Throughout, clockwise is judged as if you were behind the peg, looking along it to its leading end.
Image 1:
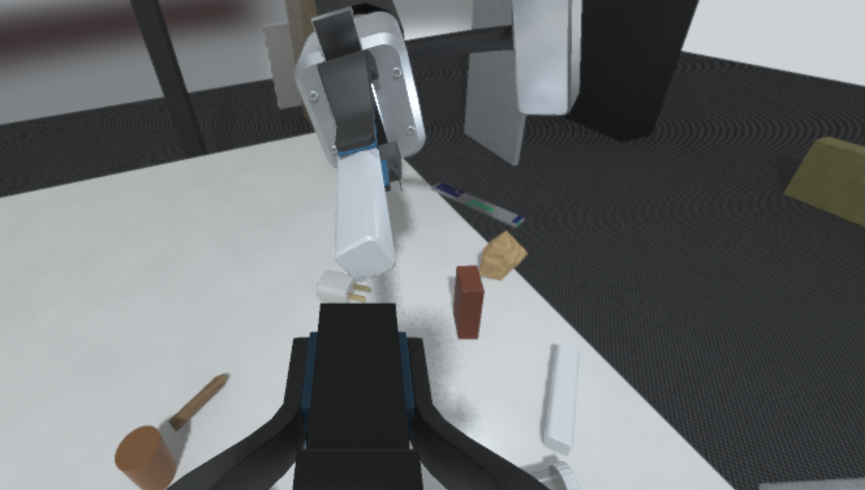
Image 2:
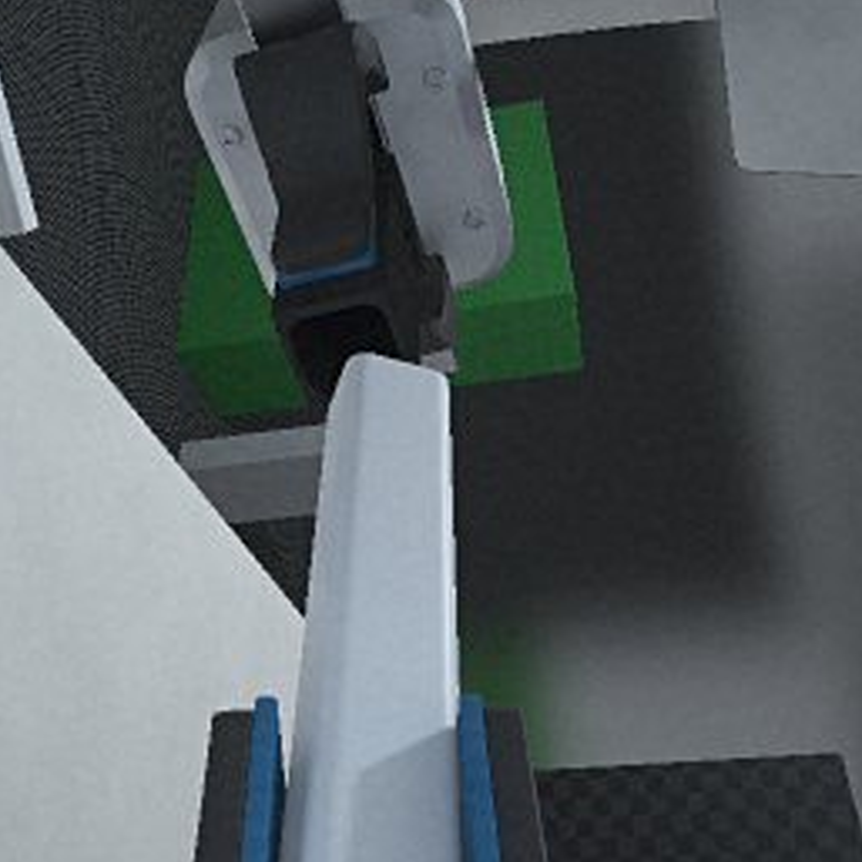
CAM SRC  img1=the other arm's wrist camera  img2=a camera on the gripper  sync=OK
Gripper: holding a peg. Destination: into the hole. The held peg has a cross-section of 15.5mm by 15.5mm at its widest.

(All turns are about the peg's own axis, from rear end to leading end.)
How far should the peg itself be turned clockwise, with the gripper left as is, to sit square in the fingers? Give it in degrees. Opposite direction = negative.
-17
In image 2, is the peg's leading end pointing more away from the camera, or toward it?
away
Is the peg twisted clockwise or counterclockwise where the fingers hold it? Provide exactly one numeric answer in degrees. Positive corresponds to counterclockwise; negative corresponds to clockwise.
-17
